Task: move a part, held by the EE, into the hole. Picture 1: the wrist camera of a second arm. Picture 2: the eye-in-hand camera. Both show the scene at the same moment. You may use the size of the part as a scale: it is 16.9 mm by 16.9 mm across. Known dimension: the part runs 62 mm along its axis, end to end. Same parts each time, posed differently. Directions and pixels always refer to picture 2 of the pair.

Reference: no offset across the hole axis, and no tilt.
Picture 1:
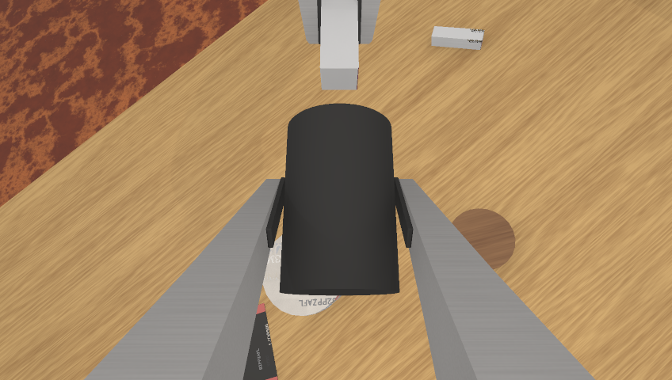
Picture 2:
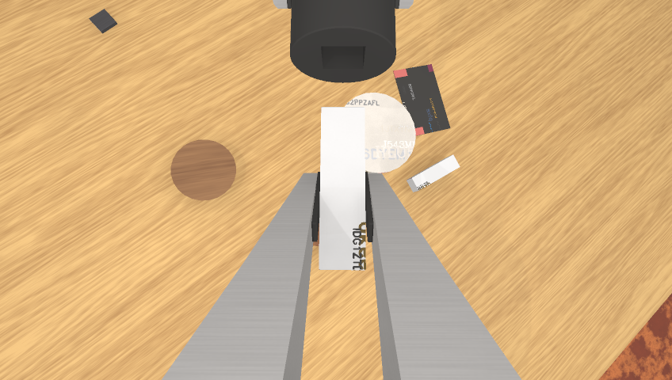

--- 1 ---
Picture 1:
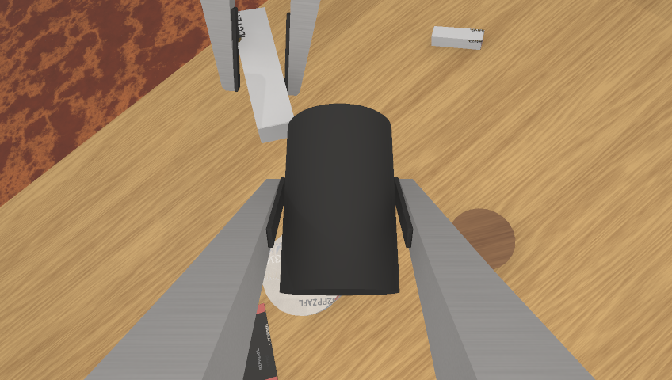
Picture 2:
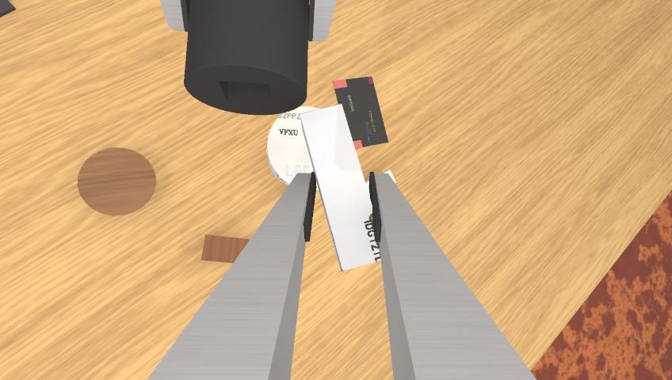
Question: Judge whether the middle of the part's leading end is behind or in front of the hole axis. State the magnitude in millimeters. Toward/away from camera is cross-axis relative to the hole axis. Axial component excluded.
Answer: 10 mm behind
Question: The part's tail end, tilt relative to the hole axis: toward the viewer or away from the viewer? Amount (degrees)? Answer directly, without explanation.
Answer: 4.9° toward
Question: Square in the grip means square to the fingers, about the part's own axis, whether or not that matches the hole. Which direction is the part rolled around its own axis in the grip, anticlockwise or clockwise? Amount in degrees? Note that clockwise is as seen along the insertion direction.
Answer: 2.6° clockwise
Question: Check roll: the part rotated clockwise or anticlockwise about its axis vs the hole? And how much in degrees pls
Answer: 4.8° anticlockwise
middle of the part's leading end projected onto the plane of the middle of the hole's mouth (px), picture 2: [321, 108]

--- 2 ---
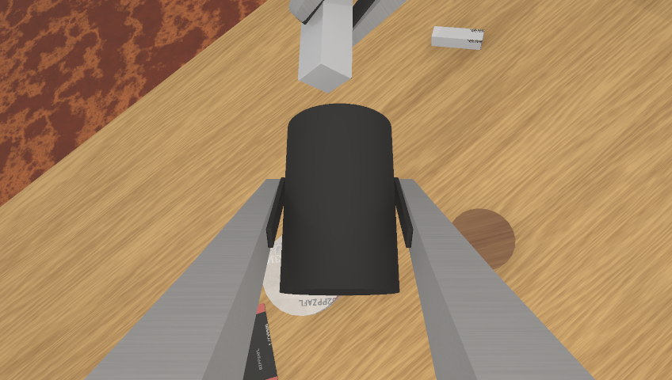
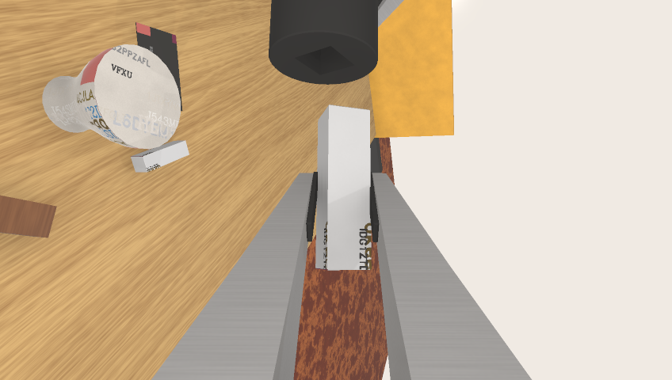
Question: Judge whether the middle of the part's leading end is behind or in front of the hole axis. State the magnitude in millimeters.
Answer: 2 mm behind
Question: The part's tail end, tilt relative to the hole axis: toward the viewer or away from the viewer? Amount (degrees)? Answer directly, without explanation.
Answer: 2.0° toward
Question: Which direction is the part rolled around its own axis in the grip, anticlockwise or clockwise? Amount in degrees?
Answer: 17.9° clockwise
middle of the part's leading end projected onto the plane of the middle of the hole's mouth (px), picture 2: [344, 65]
